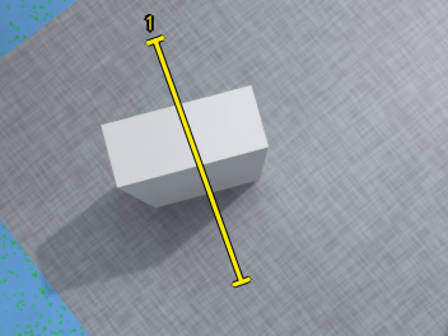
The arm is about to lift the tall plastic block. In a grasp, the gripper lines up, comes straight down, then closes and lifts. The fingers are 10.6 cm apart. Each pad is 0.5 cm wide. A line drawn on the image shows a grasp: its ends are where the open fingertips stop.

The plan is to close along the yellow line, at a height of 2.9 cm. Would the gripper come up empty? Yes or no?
No
